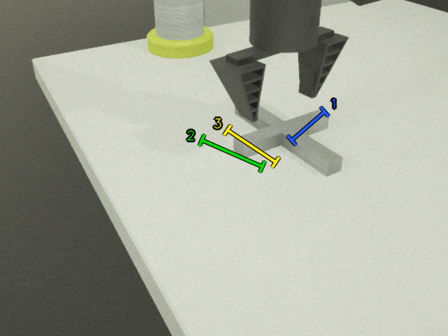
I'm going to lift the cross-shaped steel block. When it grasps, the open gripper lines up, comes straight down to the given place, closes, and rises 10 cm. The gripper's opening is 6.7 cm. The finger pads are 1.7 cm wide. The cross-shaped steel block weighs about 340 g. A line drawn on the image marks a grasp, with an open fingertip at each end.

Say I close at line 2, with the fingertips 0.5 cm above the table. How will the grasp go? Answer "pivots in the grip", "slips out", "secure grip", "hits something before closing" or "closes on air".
slips out
